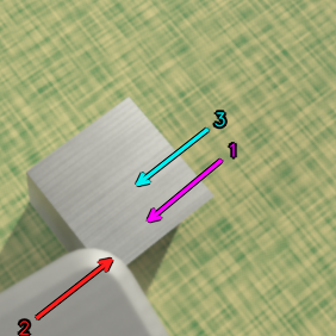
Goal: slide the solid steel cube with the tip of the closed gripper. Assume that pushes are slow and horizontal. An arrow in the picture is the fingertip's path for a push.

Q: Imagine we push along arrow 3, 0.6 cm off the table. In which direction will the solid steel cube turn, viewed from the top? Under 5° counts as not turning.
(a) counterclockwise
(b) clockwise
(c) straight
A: c
